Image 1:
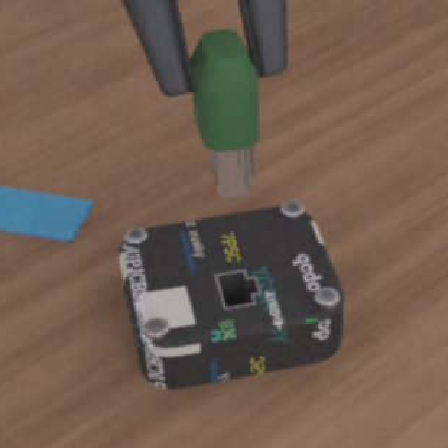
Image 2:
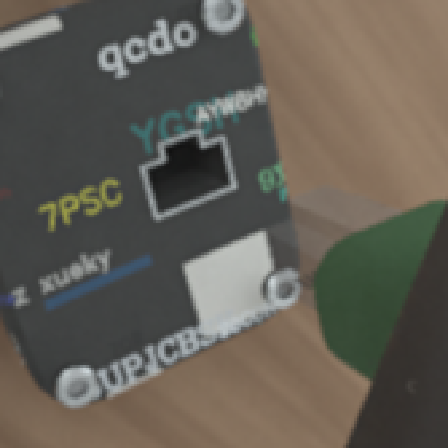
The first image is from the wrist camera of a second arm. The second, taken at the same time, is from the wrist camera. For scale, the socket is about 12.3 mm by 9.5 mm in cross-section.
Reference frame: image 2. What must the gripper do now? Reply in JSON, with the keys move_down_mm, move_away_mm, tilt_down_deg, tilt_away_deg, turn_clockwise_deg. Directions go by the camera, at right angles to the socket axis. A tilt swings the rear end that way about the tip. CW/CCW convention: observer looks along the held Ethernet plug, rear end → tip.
{"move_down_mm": 0.1, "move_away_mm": -0.1, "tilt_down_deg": 0, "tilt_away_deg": 0, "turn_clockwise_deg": 0}
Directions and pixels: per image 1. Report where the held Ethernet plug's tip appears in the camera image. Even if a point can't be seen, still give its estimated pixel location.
x=229, y=181
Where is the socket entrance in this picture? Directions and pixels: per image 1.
x=234, y=289
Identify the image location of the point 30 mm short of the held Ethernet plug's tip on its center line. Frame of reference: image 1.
x=223, y=69
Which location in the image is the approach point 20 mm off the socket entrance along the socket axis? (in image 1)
x=231, y=230
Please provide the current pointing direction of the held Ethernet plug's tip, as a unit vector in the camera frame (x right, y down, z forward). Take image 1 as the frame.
[0.03, 0.67, 0.74]
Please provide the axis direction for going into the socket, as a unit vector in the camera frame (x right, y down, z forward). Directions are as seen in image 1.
[0.04, 0.67, 0.74]
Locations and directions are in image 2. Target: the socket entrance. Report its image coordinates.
x=189, y=177
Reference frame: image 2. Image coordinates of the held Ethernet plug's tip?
x=314, y=238
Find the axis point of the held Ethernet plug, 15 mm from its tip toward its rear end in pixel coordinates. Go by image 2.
x=395, y=278
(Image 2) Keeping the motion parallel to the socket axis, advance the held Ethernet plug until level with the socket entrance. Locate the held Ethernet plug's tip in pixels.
x=190, y=177
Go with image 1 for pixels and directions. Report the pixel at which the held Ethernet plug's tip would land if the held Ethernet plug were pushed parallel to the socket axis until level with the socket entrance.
x=235, y=289
